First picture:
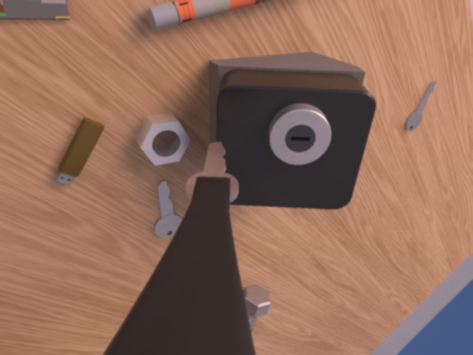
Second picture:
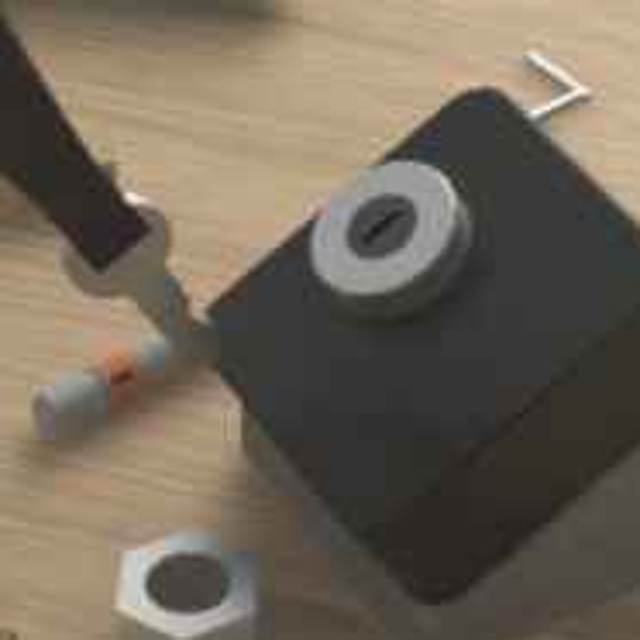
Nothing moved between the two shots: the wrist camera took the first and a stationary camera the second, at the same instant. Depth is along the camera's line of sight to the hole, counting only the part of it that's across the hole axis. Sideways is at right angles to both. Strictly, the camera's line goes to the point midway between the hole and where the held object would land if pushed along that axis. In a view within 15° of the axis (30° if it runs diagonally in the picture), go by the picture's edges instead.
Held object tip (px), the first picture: x=218, y=143
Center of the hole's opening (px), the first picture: x=300, y=138
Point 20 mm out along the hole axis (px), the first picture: x=306, y=158
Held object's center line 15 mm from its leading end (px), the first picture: x=216, y=158
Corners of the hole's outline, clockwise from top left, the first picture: x=291, y=136, x=310, y=137, x=309, y=141, x=290, y=140
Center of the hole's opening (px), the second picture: x=381, y=226
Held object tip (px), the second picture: x=214, y=356
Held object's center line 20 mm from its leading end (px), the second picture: x=164, y=300
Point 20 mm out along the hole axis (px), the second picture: x=336, y=168
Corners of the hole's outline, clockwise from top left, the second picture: x=360, y=239, x=397, y=208, x=402, y=214, x=365, y=245
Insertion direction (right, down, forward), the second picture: [0.36, 0.52, 0.78]
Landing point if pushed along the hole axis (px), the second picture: x=226, y=369
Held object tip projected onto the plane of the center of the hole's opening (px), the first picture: x=219, y=139
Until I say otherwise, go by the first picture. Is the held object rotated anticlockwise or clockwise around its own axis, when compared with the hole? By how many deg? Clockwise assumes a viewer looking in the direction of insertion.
0 deg
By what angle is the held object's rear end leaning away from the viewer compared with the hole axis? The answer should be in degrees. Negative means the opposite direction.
0
